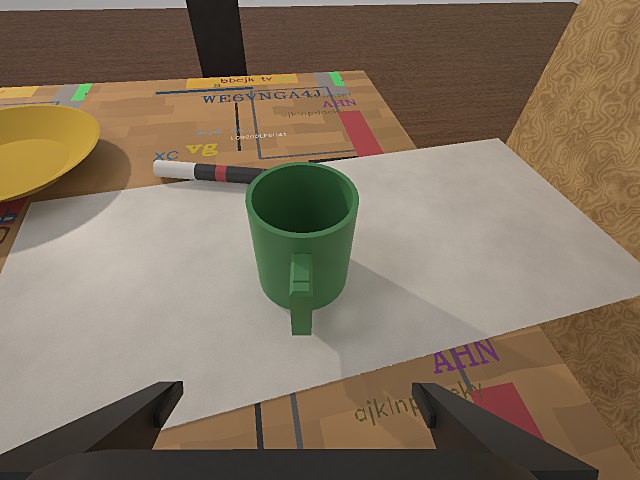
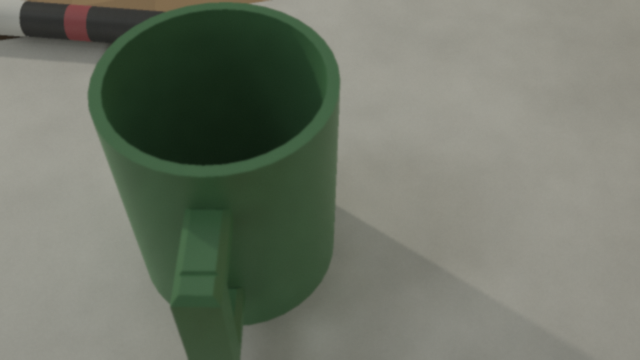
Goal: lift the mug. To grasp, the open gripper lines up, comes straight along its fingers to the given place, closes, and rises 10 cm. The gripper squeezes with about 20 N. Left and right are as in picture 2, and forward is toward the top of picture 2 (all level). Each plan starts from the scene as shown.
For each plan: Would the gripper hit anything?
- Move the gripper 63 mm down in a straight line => No.
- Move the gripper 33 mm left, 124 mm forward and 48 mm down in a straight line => Yes.
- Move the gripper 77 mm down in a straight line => No.
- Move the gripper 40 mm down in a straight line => No.
